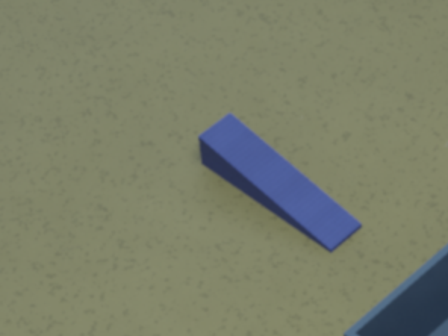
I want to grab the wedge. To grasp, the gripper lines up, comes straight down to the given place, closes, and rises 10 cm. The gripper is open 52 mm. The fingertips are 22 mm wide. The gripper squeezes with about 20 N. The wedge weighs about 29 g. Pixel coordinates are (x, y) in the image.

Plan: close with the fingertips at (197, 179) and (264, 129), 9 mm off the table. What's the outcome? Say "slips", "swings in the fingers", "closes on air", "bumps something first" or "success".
success
